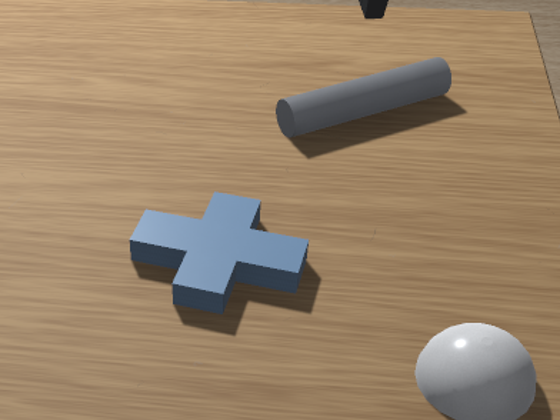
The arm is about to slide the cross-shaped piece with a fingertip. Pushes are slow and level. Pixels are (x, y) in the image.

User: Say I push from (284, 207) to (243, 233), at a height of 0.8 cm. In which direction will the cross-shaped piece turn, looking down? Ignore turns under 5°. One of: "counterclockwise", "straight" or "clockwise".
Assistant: counterclockwise
